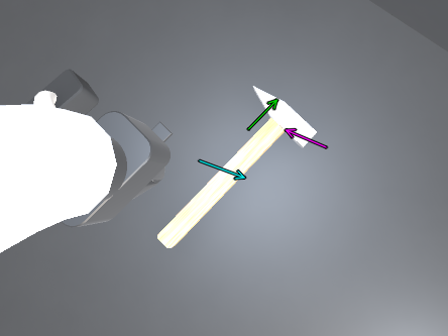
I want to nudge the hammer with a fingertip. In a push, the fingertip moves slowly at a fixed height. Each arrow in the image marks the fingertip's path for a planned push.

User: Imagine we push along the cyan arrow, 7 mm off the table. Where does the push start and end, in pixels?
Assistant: From (199, 160) to (244, 177)

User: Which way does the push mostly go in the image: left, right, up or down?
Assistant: right

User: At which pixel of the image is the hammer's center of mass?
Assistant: (279, 126)

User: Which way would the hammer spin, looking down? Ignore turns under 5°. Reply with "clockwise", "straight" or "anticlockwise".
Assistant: anticlockwise
